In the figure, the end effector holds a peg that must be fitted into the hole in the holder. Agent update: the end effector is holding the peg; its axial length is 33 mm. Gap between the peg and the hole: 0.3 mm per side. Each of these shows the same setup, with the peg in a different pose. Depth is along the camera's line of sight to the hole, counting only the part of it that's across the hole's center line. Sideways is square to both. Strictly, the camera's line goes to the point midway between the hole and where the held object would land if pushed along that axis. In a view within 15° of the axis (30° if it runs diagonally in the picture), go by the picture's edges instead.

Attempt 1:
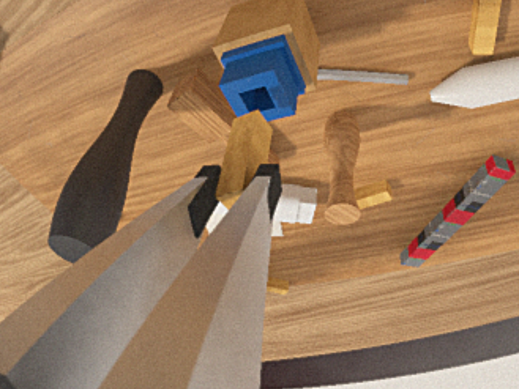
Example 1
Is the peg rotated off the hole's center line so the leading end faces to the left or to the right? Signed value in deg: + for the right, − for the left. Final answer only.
0
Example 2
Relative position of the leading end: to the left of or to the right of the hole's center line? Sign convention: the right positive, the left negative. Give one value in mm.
+0.3
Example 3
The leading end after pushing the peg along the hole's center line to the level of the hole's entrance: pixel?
[258, 101]

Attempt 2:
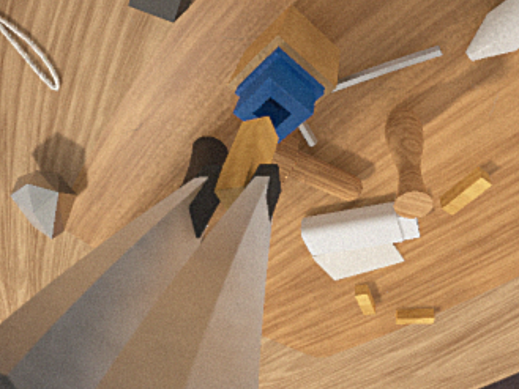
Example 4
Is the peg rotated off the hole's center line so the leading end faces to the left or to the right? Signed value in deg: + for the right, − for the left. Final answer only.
+2
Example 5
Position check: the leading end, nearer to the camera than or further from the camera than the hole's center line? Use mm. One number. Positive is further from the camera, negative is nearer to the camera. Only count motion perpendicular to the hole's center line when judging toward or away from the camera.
-0.9
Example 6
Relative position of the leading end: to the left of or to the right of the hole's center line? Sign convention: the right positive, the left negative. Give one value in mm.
-2.2
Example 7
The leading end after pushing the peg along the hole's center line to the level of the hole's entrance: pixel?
[266, 110]

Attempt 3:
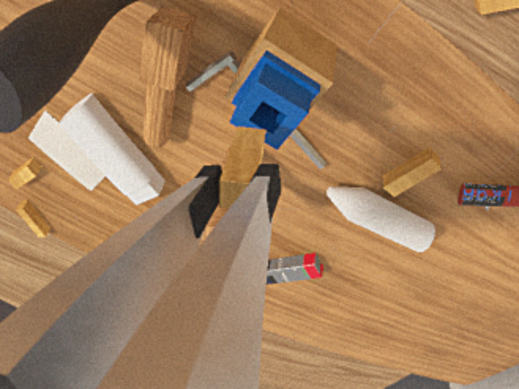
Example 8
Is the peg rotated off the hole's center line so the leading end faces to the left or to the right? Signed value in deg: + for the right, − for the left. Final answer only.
-2
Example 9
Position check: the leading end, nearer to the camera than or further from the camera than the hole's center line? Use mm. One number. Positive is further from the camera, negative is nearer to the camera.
+4.4
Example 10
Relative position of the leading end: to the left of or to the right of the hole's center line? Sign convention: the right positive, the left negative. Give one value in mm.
-3.4
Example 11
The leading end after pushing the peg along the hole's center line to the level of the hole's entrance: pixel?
[255, 125]

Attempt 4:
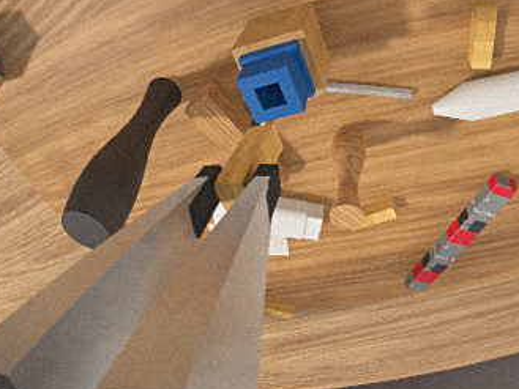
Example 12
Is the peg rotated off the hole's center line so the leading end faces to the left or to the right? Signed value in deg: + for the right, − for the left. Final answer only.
+8
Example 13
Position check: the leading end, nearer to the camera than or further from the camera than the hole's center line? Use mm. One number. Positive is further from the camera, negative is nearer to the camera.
+0.1
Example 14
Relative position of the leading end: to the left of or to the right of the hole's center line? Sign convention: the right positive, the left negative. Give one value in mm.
+2.8
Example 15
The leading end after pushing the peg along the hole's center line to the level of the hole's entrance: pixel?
[277, 99]

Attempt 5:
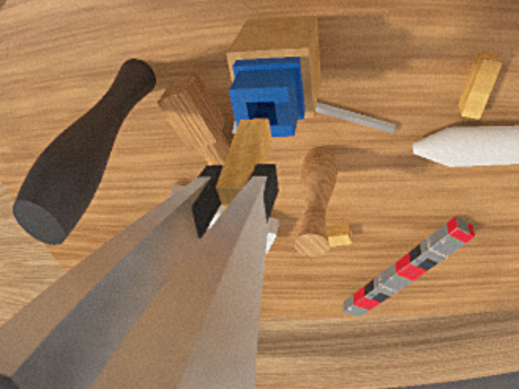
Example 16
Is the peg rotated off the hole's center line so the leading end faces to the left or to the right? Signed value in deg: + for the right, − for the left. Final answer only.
0
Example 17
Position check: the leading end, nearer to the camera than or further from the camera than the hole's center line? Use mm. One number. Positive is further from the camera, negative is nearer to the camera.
0.0
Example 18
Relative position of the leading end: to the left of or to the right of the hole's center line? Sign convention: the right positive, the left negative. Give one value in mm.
0.0
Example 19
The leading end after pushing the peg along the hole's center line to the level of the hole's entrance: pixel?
[262, 114]

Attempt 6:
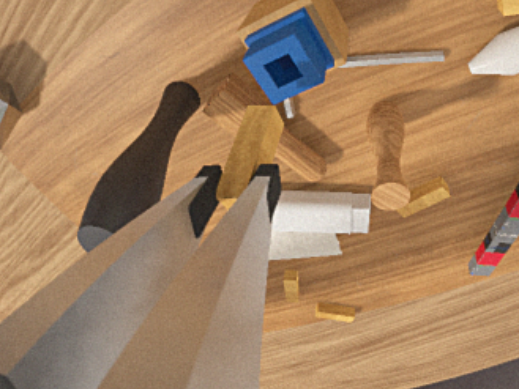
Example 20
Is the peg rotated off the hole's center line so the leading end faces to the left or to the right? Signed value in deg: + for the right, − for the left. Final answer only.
+2
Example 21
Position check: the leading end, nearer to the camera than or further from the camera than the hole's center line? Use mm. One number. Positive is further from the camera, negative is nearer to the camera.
+7.4
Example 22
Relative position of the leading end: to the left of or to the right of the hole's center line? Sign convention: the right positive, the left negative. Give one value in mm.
-0.9
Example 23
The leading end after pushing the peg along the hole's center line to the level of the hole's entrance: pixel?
[275, 87]

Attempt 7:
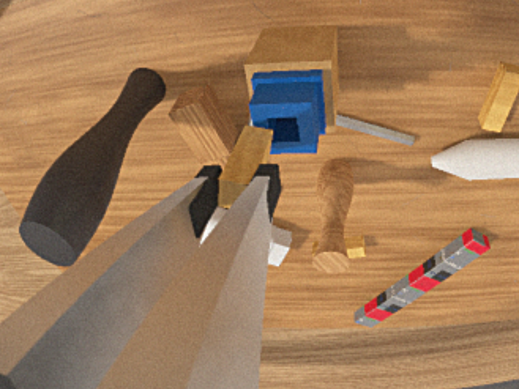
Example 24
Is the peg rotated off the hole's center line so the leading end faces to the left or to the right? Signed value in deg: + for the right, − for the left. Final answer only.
+3
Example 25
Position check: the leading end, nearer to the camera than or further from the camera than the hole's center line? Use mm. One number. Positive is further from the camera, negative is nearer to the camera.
+5.3
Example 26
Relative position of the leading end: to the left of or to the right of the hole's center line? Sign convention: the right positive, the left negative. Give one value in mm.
-7.7
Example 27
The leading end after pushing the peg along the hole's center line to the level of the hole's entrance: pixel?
[258, 136]

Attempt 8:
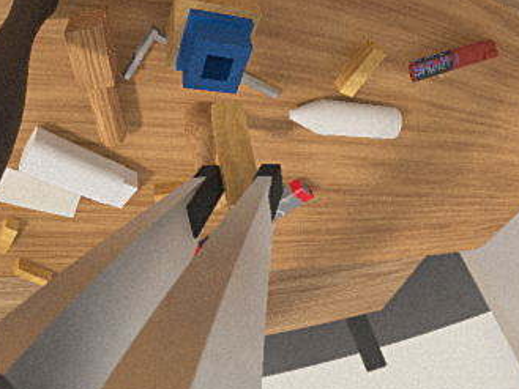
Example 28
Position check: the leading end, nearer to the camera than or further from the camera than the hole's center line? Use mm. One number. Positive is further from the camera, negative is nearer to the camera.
-1.6
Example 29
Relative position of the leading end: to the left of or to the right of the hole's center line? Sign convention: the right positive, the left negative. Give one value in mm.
+0.7
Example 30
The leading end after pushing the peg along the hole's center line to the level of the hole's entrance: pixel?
[218, 65]
